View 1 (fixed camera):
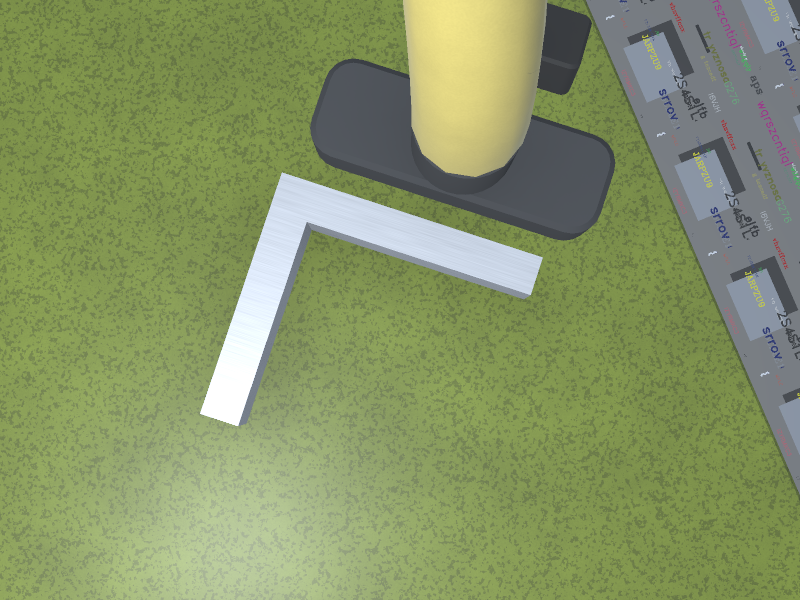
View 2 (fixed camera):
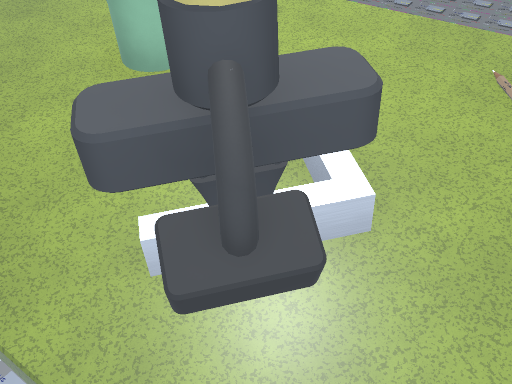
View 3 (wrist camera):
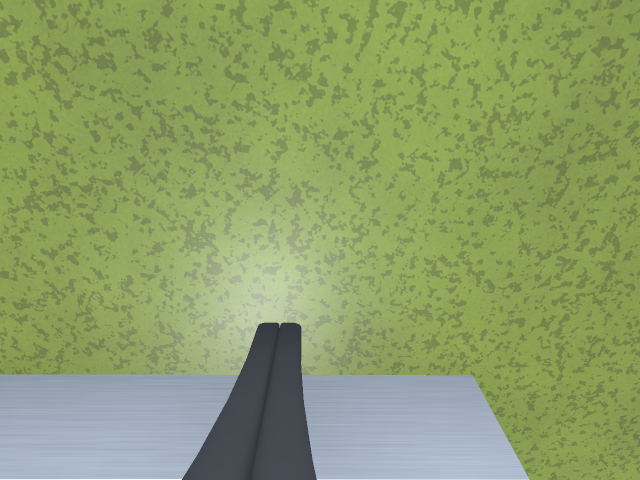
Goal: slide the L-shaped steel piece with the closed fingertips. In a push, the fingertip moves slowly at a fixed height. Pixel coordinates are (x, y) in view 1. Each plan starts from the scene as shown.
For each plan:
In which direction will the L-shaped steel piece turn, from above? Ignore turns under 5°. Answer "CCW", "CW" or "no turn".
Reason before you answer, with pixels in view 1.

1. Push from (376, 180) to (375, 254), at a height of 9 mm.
Center of mass: (341, 272)
Looking along the push, its line passes 18 mm left of the center of mass.
Pushing on the left turns it clockwise.
Answer: CW

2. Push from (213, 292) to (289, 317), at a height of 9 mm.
Center of mass: (341, 272)
Looking along the push, its line passes 32 mm right of the center of mass.
Pushing on the right turns it counterclockwise.
Answer: CCW

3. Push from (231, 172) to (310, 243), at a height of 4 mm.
Center of mass: (341, 272)
Looking along the push, its line passes 1 mm left of the center of mass.
That leaves almost no lever to turn it.
Answer: no turn
